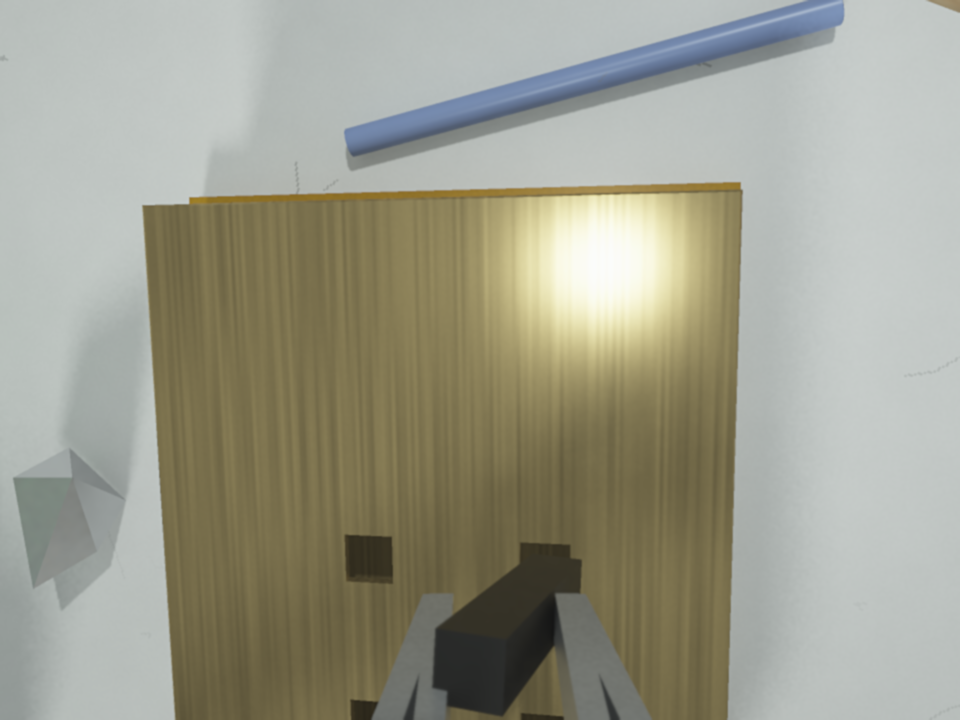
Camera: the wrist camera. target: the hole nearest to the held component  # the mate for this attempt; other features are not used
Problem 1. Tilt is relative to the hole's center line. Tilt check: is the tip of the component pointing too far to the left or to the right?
right
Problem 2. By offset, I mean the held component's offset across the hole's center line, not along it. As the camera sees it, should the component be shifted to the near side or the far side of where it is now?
the far side
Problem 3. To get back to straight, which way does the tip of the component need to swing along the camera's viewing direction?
Toward the camera
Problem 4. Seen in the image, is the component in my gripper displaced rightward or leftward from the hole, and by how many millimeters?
Rightward, 2 mm
